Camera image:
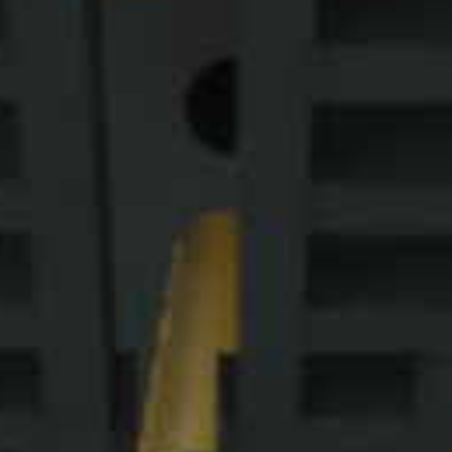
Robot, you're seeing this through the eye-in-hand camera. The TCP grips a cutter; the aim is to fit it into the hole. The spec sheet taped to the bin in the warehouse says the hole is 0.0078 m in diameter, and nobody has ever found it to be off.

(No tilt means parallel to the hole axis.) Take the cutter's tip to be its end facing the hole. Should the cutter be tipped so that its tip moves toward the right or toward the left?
Its tip should move toward the left.
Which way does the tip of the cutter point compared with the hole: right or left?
Right
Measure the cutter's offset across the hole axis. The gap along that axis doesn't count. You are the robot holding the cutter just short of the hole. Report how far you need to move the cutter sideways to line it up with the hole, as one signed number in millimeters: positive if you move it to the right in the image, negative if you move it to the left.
+1 mm
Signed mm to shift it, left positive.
-1 mm
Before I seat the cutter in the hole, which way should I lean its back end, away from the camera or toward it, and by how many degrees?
Toward the camera, by 4 degrees.
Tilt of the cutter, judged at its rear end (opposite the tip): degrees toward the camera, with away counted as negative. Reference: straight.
-4°
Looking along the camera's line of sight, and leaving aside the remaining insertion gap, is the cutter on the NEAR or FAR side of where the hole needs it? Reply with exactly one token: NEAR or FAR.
FAR
